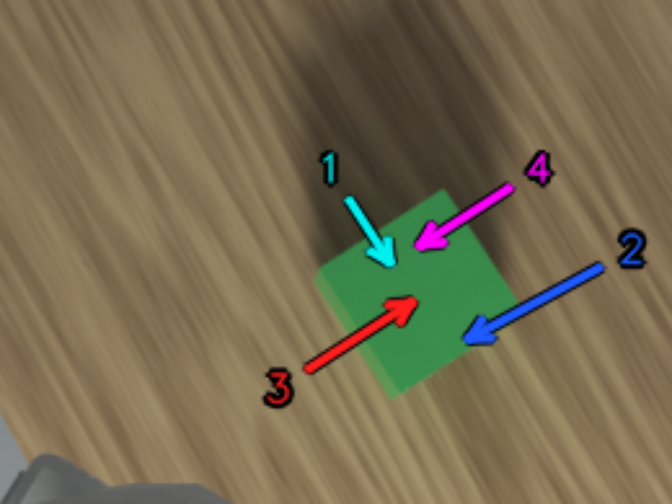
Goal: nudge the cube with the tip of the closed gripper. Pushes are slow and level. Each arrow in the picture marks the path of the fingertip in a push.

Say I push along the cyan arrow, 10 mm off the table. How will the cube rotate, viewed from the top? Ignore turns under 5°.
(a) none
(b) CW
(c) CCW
a
